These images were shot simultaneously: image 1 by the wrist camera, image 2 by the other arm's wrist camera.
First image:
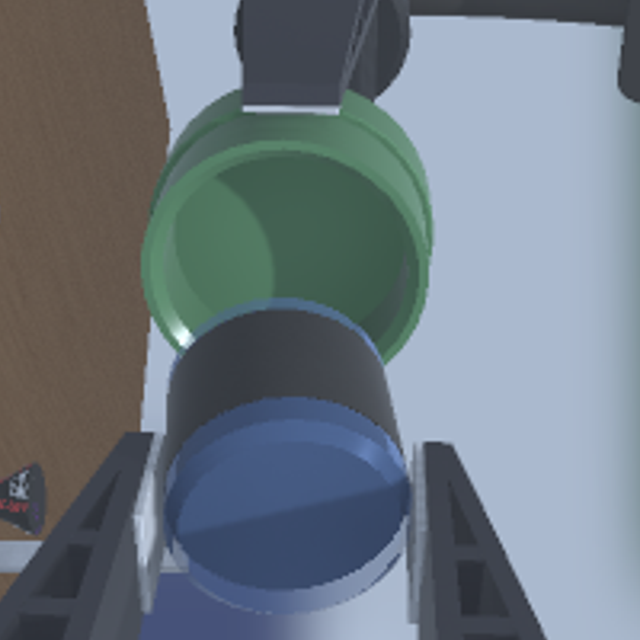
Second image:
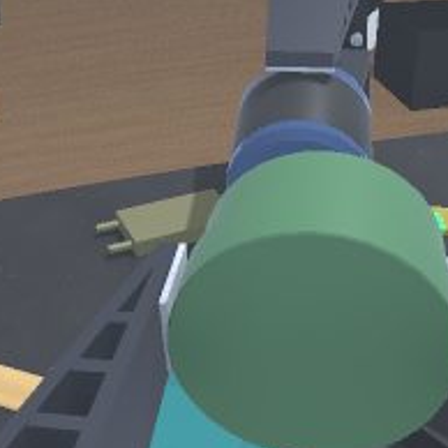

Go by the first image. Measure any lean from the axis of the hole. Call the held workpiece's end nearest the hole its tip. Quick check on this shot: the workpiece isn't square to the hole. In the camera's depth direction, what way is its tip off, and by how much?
Toward the camera, 2°

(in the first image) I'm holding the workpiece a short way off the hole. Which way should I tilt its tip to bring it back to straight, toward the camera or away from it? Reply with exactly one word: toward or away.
away

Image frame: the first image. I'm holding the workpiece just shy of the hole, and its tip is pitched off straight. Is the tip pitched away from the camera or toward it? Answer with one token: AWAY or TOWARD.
TOWARD

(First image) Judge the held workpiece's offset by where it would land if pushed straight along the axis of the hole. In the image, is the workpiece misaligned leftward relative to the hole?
No

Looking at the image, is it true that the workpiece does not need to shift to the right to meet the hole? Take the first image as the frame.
Yes

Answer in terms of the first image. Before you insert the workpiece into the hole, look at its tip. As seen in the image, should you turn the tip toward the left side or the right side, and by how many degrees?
The right side, 7 degrees

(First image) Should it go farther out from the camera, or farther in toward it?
Farther in toward the camera, 7.2 mm.

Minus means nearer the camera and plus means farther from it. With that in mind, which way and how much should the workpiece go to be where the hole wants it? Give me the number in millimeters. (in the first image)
-7.2 mm
